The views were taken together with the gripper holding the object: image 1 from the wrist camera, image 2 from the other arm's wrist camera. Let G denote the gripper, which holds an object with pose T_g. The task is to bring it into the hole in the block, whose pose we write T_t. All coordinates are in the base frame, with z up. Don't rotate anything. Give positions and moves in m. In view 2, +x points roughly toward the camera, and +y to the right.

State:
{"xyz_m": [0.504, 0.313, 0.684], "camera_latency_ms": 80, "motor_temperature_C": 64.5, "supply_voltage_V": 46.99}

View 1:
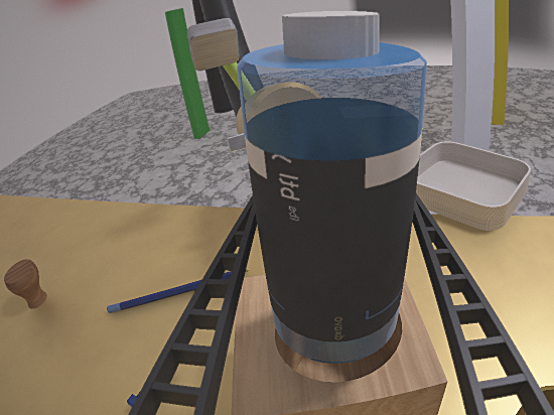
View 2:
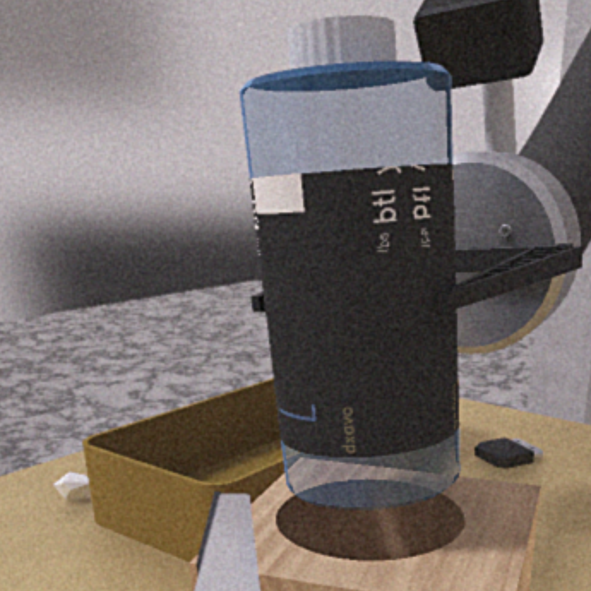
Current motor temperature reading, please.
64.5 C
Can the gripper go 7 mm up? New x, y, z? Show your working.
Now at [0.504, 0.313, 0.684]
Move by [0.000, 0.000, 0.007]
x: 0.504 + 0.000 = 0.504
y: 0.313 + 0.000 = 0.313
z: 0.684 + 0.007 = 0.691
Answer: [0.504, 0.313, 0.691]
